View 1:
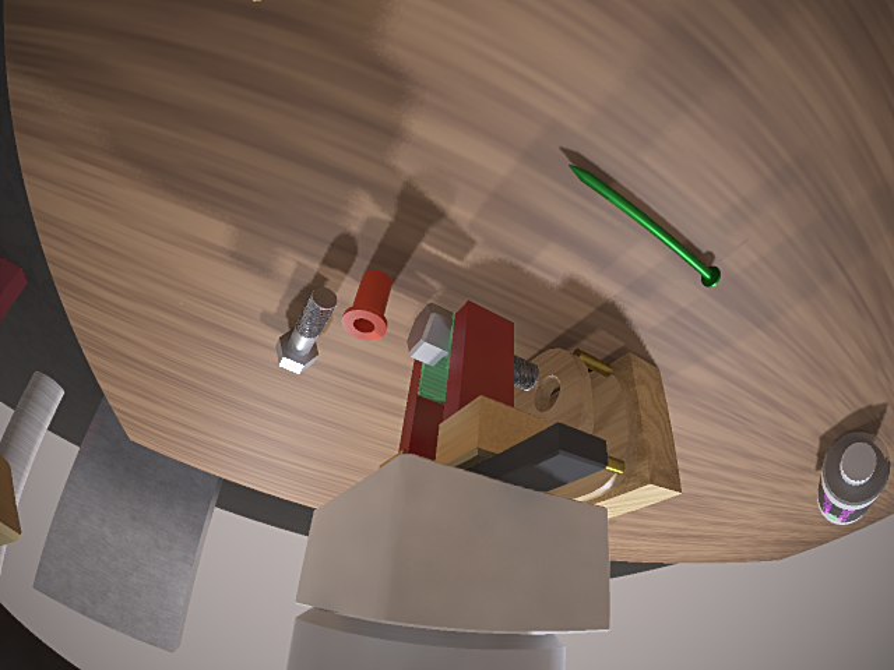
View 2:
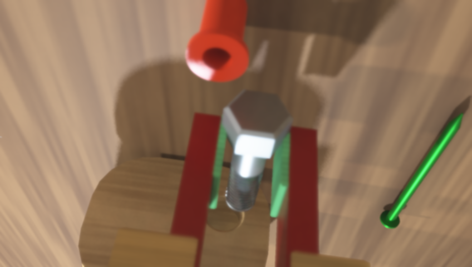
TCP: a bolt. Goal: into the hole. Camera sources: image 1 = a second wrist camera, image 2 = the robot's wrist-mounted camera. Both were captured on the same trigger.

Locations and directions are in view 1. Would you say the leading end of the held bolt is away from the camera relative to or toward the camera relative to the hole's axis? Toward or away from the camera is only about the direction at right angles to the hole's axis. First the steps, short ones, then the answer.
View 1: tip at (530, 378), hole at (546, 393)
View 2: tip at (240, 199), hole at (223, 213)
Let g be the gap along the axis, d the offset away from view 1's camera, and s the offset downward in view 1
s ≈ -2.7 mm
In view 1 it looks 7.1 mm out along the axis: 0.81 g + 0.58 d + 0.01 s = 7.1
In view 2 it looks 4.6 mm across the axis (right is positive): -0.78 d - 0.63 s = 4.6
Solving: g = 11.5 mm, d = -3.7 mm
Final answer: toward

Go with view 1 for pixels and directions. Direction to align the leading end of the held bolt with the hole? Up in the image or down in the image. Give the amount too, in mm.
2.7 mm down
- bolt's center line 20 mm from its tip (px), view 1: (482, 356)
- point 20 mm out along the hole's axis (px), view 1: (502, 374)
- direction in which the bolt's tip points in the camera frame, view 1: [0.86, 0.39, 0.34]
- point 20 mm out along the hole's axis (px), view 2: (229, 181)
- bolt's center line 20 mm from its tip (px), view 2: (247, 163)
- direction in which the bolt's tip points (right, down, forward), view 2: [-0.10, 0.62, 0.78]
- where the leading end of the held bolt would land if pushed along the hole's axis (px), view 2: (236, 216)
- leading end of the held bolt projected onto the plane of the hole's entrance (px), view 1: (555, 388)

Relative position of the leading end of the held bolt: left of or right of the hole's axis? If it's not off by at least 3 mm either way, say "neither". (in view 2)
right
